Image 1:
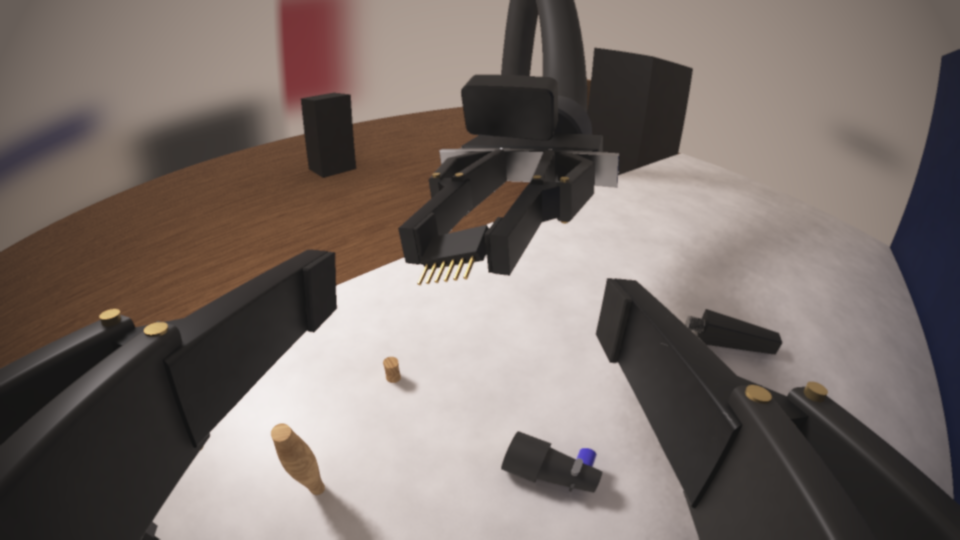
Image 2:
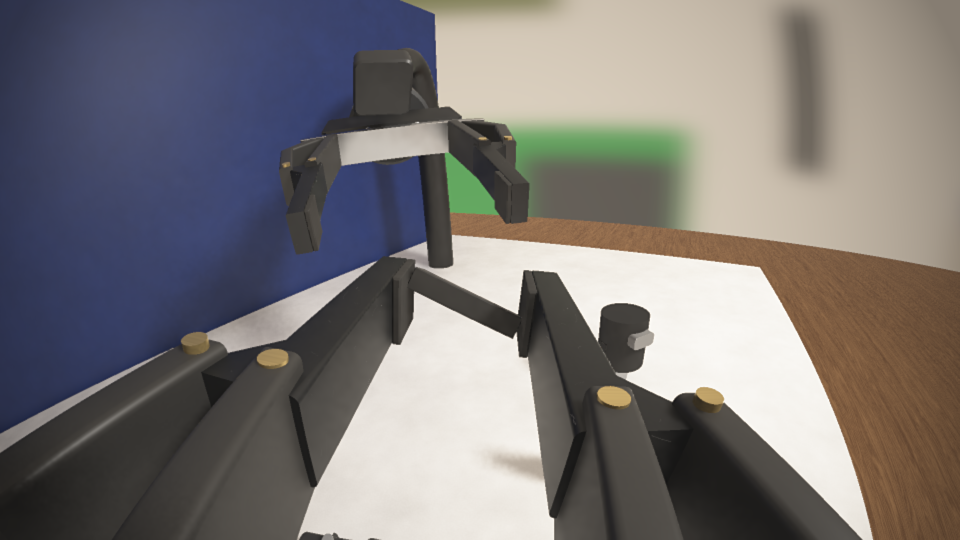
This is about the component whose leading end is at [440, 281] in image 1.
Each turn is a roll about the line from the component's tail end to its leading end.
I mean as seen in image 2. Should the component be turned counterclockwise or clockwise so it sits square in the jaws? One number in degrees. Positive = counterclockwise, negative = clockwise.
20
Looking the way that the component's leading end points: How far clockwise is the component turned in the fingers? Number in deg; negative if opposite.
20
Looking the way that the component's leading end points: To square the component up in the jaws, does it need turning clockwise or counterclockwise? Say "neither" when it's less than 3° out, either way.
Counterclockwise
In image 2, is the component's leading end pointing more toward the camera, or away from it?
Away
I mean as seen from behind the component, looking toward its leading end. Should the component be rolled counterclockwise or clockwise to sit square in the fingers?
Counterclockwise
